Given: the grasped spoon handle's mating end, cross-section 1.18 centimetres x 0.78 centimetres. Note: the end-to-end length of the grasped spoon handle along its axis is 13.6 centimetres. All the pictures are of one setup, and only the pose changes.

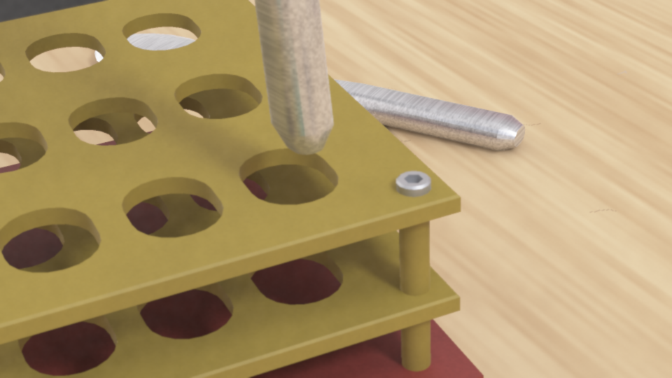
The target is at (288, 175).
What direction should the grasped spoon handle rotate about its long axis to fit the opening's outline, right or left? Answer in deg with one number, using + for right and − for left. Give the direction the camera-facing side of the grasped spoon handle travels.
-6
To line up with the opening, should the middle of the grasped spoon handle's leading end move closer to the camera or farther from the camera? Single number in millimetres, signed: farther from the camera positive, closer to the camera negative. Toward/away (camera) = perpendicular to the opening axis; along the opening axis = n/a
6

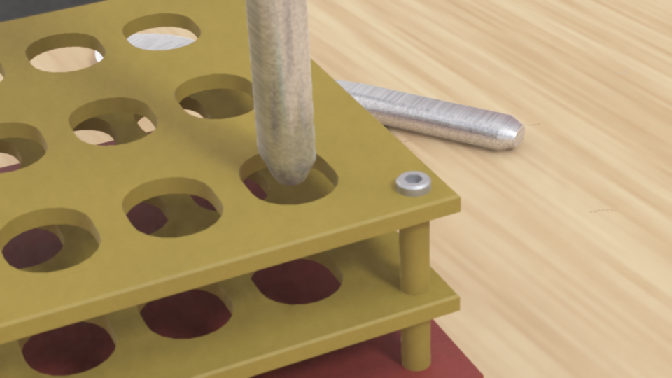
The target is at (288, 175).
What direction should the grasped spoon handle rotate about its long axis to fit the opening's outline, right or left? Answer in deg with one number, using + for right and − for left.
0
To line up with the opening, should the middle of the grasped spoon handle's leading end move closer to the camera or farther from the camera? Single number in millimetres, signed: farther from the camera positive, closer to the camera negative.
0

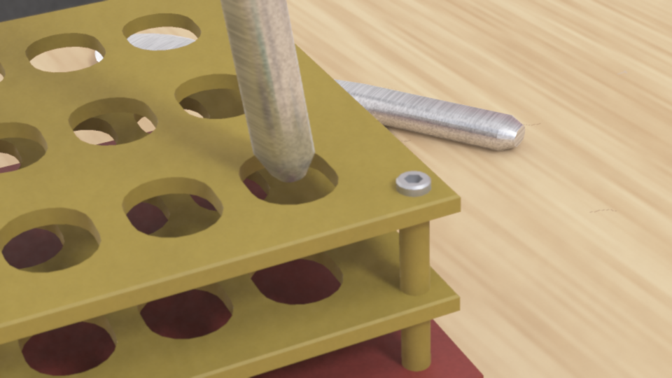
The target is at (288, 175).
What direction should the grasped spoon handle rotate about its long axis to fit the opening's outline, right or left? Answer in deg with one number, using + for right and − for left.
-12
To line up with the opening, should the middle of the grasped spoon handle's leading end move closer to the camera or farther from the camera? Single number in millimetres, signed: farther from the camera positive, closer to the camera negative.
0

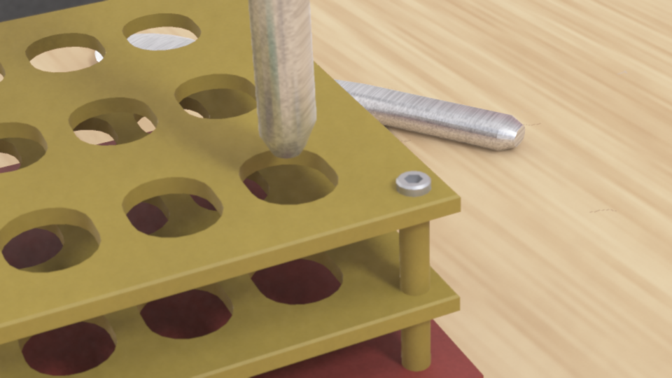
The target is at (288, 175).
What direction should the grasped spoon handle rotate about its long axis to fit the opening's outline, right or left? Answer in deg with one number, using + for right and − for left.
42
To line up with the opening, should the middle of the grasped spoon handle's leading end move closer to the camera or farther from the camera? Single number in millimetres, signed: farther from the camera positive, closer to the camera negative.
0

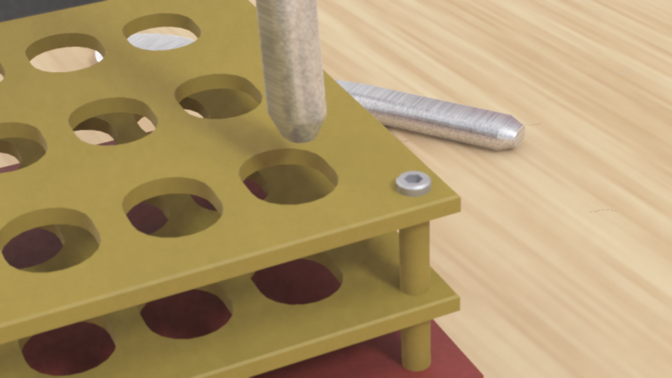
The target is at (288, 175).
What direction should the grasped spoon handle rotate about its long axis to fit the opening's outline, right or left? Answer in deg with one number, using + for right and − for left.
-5
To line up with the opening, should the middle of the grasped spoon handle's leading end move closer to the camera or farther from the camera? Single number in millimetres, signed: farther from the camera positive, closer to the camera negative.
-3

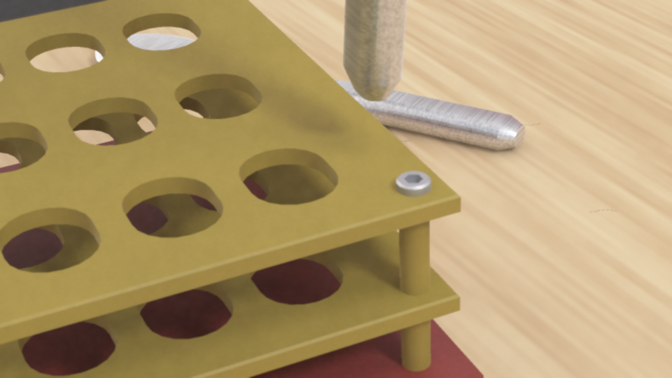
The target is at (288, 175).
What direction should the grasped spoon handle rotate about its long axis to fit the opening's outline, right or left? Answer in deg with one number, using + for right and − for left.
-1
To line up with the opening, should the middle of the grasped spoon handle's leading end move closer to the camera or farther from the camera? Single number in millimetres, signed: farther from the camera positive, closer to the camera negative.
-8

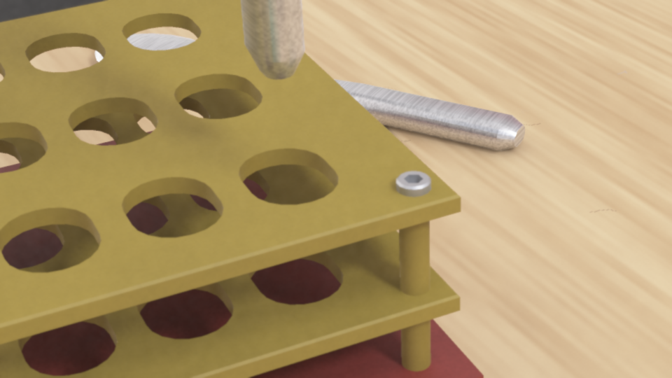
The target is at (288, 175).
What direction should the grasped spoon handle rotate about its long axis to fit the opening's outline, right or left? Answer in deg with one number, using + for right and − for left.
0
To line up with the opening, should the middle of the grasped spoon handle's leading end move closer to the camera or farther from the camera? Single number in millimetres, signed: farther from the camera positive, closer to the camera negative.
-1

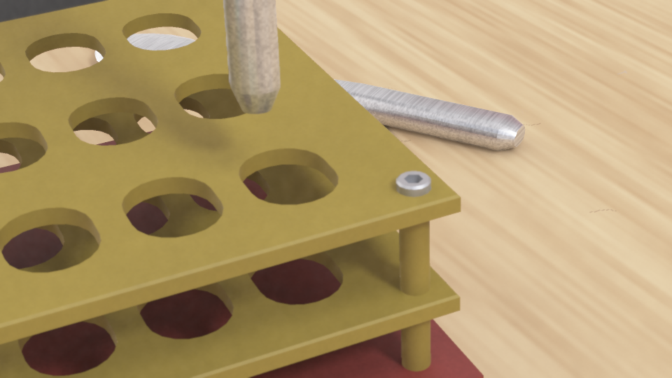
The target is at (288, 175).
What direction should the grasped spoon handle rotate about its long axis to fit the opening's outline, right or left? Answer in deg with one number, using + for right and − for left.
15
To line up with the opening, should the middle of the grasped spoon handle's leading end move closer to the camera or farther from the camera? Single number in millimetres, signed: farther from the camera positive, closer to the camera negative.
-4
